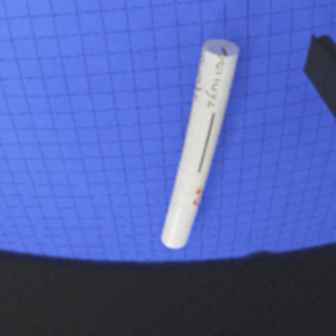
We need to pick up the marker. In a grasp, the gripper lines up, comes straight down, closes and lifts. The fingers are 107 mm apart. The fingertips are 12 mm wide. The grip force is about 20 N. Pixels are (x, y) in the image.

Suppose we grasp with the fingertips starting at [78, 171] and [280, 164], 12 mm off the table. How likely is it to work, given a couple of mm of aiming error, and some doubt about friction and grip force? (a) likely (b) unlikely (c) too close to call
c
